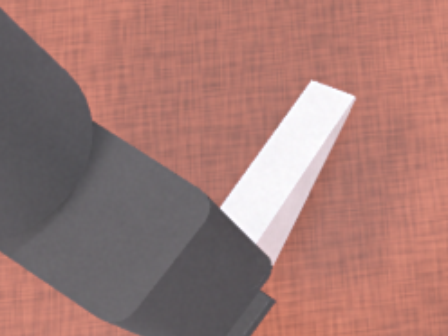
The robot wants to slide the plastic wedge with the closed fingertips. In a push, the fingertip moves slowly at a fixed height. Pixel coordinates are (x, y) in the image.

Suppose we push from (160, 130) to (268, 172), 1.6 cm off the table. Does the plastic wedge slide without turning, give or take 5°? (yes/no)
no
